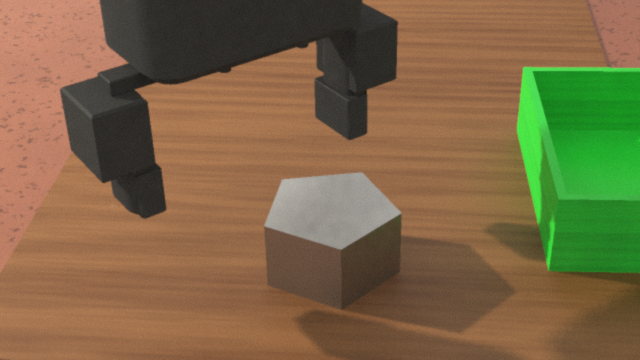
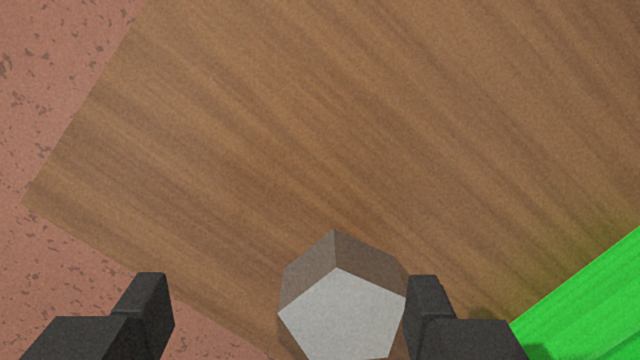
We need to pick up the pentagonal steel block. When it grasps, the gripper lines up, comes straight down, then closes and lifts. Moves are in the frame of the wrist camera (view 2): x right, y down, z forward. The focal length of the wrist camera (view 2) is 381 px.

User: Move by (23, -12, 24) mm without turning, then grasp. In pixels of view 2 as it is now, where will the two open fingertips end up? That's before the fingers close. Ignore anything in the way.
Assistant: (245, 255) and (445, 257)

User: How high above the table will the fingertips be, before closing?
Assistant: 22 mm

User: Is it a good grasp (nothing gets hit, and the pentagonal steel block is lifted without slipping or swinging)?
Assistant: No.

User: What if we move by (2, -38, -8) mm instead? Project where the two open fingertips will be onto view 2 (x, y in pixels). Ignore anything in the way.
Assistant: (168, 198) and (416, 201)

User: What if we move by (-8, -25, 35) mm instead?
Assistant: (183, 222) and (370, 224)
